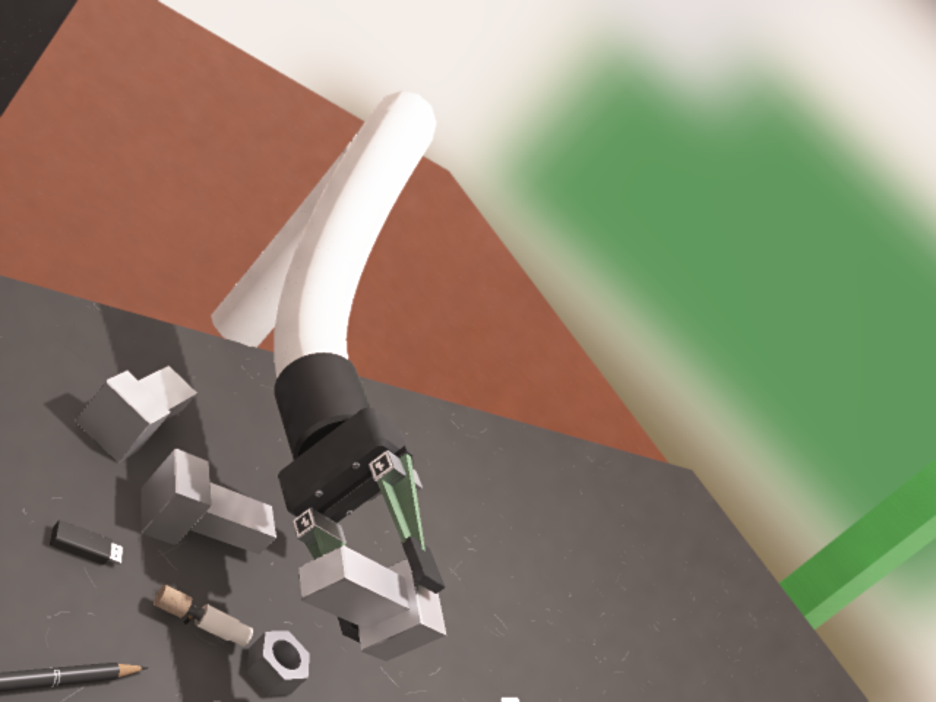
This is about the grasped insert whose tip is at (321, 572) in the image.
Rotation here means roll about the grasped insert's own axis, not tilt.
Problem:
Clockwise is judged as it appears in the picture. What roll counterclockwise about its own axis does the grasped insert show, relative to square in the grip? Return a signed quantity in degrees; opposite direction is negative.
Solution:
-12
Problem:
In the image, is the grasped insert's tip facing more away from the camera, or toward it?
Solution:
toward
